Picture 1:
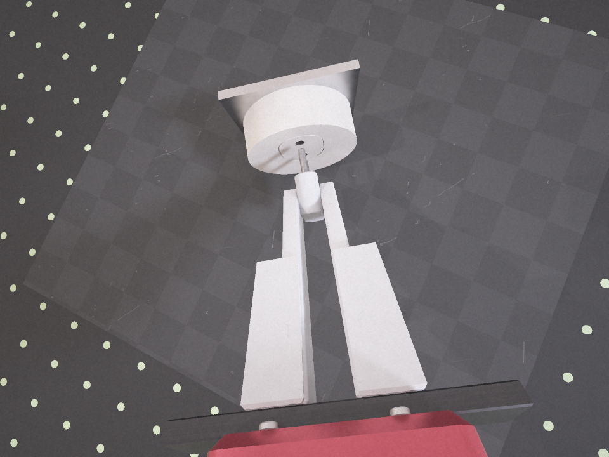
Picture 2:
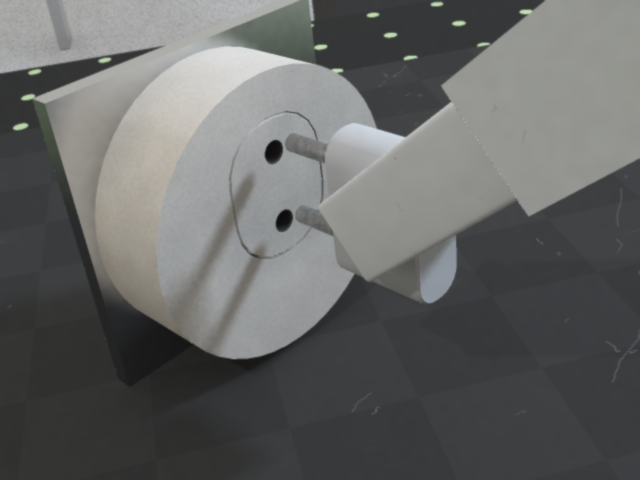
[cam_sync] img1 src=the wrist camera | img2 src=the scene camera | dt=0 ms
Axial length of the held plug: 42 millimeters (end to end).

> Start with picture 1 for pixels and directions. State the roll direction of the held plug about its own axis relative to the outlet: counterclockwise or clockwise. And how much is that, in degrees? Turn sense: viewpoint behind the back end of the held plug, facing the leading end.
0°
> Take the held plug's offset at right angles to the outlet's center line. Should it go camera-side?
No.
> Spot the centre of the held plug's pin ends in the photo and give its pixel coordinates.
x=303, y=155
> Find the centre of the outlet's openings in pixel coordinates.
x=301, y=149
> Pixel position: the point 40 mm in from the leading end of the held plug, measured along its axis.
x=313, y=215
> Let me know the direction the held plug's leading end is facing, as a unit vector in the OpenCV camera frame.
[-0.16, -0.98, 0.12]
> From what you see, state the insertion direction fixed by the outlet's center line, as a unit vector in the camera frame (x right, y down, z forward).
[-0.16, -0.98, 0.12]
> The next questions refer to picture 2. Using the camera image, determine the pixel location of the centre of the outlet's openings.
x=279, y=187
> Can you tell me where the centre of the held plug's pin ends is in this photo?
x=295, y=178
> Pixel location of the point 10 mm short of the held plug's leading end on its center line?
x=326, y=189
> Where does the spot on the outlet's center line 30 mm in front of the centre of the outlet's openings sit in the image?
x=372, y=223
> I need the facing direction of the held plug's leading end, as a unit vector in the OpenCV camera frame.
[-0.72, -0.30, 0.63]
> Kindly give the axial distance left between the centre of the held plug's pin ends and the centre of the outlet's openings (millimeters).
6.0 mm
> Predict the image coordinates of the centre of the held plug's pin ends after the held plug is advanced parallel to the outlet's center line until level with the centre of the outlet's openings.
x=278, y=171
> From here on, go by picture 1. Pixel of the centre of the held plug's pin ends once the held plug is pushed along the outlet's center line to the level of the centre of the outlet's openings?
x=301, y=146
